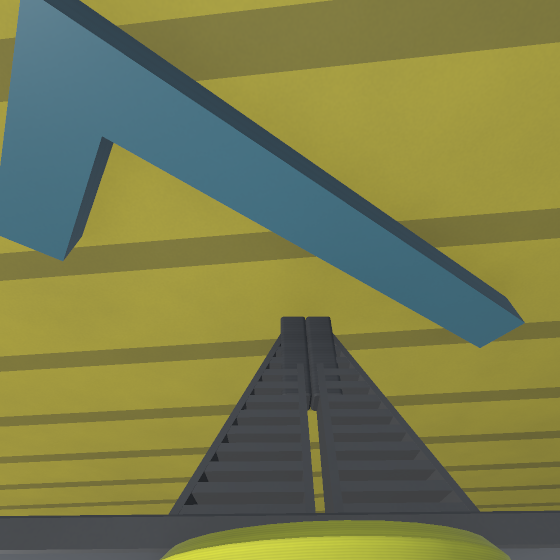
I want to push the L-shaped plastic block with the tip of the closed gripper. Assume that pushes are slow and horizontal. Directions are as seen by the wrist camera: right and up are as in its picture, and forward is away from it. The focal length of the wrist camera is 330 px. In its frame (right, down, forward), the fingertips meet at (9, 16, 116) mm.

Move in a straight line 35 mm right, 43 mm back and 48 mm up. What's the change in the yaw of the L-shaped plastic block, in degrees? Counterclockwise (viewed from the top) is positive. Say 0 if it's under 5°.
36
